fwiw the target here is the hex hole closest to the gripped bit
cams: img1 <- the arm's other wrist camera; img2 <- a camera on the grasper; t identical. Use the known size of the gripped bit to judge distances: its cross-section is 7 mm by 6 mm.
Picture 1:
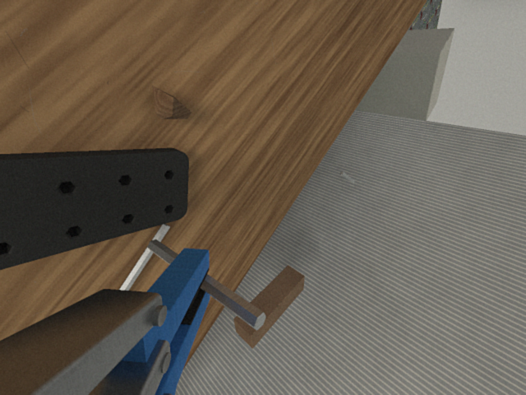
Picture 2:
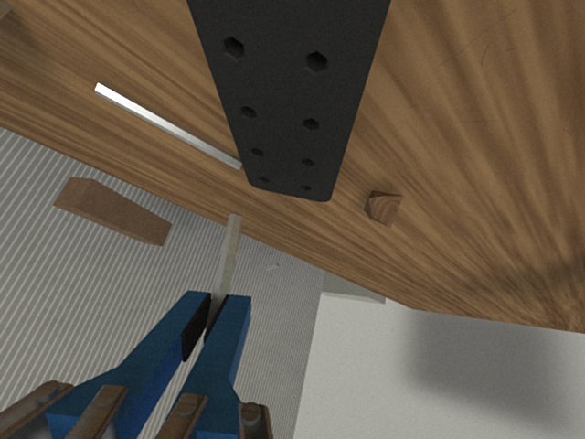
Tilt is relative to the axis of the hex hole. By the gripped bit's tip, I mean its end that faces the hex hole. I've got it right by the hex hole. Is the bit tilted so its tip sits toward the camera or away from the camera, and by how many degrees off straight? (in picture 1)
Tip away from the camera, 5°
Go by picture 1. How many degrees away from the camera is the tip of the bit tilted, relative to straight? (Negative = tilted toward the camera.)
5°
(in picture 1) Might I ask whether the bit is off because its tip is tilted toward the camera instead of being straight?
No
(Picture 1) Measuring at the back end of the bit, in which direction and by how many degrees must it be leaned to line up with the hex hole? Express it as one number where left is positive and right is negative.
+5°
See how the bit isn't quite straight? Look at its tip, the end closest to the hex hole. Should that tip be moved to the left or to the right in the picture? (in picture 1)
Right
